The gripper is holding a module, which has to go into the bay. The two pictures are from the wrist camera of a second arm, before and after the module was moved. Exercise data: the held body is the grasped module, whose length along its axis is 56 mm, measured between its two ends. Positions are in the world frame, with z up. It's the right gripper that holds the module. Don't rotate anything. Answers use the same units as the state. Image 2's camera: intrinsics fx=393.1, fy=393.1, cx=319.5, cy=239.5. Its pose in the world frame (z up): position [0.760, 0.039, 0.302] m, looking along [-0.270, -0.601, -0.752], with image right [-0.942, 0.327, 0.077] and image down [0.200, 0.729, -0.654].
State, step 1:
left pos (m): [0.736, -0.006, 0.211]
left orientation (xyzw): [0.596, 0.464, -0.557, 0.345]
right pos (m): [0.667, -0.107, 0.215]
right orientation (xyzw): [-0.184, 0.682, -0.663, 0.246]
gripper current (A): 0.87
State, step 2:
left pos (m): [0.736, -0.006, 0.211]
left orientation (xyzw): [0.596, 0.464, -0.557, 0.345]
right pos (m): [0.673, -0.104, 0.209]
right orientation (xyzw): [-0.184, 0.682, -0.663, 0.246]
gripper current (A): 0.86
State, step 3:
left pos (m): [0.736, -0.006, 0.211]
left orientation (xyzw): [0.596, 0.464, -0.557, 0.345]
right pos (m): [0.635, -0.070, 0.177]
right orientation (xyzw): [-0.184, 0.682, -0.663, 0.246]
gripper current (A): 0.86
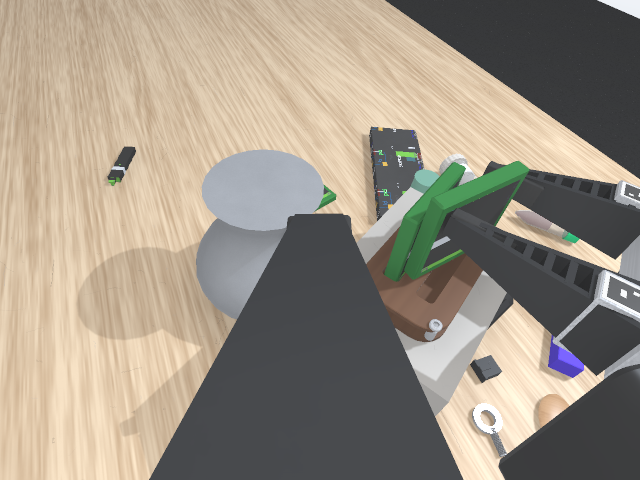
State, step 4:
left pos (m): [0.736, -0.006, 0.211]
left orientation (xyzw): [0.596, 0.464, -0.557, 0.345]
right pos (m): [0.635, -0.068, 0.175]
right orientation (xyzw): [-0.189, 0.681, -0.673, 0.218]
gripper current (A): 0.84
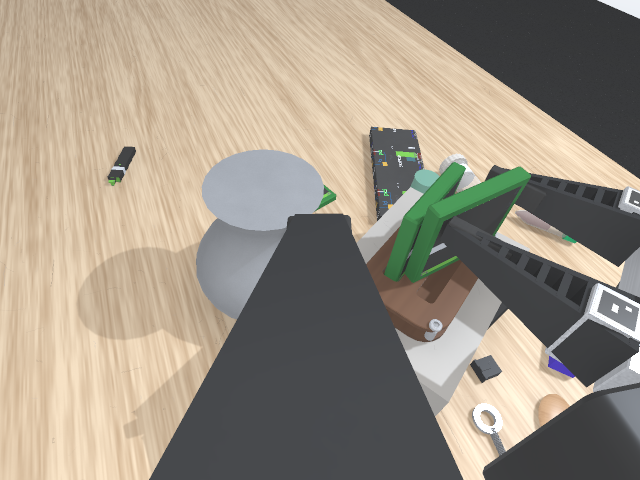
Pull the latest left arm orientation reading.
[0.596, 0.464, -0.557, 0.345]
